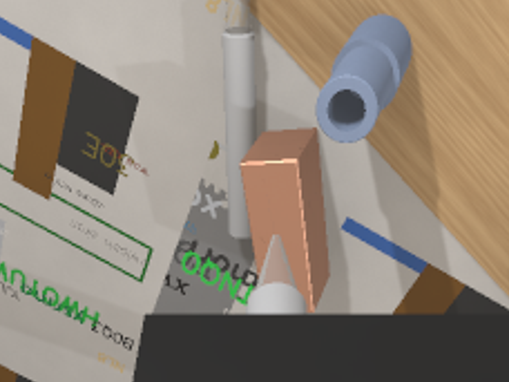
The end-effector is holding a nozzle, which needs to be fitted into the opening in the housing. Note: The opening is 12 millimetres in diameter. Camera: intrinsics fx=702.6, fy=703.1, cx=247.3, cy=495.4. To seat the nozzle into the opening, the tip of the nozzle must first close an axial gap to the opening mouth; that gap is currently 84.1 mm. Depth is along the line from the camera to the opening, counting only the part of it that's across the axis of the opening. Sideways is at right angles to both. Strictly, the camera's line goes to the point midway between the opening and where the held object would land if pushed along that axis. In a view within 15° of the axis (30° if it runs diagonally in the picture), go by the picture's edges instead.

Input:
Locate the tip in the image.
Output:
(276, 238)
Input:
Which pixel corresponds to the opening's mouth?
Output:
(346, 110)
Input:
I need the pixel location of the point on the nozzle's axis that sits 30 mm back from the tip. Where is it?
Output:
(276, 304)
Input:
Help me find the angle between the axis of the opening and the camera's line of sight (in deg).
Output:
20 deg
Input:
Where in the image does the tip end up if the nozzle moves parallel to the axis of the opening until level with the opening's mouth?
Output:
(345, 115)
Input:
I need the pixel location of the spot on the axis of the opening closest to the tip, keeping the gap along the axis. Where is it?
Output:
(276, 233)
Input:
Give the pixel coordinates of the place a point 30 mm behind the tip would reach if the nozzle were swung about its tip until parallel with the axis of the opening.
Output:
(238, 305)
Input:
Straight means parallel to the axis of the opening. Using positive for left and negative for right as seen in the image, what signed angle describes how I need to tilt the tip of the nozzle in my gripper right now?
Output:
-12°
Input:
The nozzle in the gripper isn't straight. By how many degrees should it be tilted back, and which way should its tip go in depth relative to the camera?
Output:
8°, tip toward the camera
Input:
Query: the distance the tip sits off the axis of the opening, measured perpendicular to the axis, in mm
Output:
1 mm
